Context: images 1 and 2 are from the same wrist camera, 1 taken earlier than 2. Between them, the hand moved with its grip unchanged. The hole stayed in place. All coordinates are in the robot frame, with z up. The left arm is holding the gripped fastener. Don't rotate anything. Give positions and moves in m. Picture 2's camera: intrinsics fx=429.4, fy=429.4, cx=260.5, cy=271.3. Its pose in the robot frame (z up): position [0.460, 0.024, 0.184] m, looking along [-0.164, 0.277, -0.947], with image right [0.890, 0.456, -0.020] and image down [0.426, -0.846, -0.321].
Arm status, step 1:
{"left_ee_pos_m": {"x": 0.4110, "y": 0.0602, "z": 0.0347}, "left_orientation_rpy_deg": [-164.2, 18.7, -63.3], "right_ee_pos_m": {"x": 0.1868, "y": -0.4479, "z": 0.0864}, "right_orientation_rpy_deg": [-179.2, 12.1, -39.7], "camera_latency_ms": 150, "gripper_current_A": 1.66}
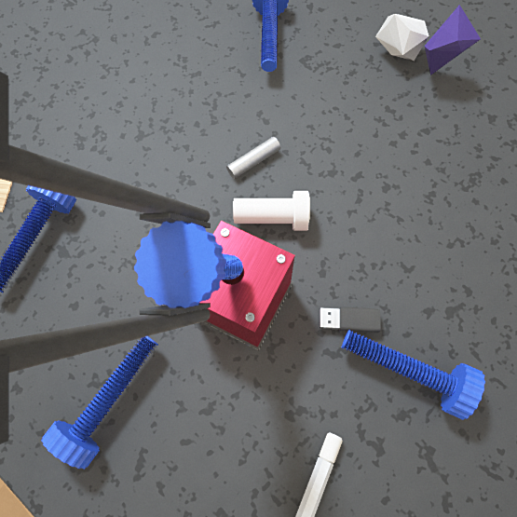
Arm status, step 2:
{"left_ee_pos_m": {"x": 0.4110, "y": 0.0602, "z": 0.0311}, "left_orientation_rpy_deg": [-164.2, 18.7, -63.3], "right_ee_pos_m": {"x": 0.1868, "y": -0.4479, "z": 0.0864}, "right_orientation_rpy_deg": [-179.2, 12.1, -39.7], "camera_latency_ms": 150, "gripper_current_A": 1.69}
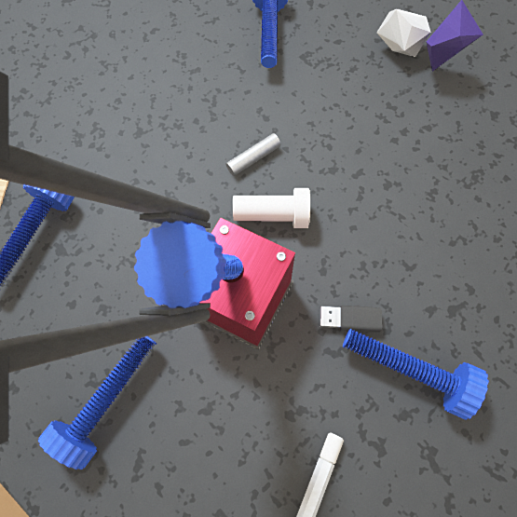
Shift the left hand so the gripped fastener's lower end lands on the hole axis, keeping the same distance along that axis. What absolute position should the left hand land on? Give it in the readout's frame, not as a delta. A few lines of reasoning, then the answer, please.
Now at {"x": 0.4110, "y": 0.0602, "z": 0.0311}
Move by {"x": -0.0013, "y": 0.0004, "z": 0.0000}
x: 0.4110 - 0.0013 = 0.4097
y: 0.0602 + 0.0004 = 0.0606
z: 0.0311 + 0.0000 = 0.0311
So: {"x": 0.4097, "y": 0.0606, "z": 0.0311}
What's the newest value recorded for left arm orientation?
[-164.2, 18.7, -63.3]
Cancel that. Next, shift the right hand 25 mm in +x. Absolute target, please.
{"x": 0.2118, "y": -0.4479, "z": 0.0864}
